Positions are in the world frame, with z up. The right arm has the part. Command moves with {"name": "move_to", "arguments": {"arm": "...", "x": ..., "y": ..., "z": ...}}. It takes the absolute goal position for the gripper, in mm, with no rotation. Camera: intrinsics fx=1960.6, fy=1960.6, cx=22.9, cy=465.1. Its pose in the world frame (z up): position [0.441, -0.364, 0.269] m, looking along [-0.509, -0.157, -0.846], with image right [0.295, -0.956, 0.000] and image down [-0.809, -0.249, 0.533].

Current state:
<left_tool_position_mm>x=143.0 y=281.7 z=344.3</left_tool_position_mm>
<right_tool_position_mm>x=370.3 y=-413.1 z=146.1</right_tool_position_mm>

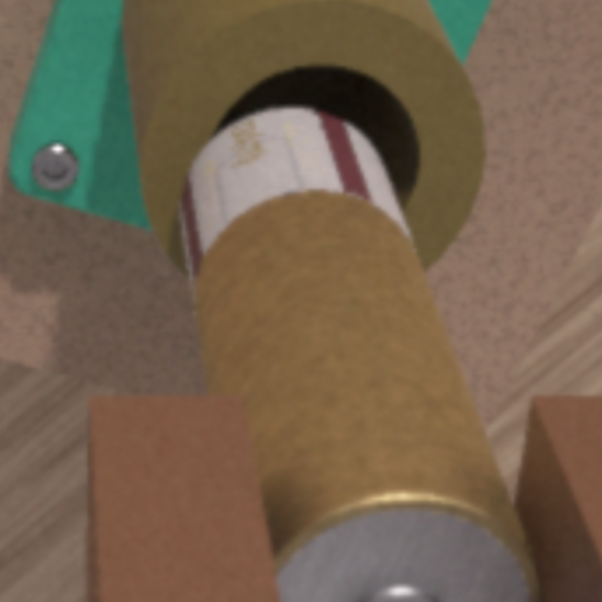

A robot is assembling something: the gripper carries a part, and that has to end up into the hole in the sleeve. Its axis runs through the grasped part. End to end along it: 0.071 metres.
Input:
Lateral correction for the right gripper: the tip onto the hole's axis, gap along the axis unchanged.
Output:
{"name": "move_to", "arguments": {"arm": "right", "x": 374.6, "y": -414.7, "z": 146.1}}

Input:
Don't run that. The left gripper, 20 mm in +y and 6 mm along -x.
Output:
{"name": "move_to", "arguments": {"arm": "left", "x": 137.0, "y": 301.7, "z": 344.3}}
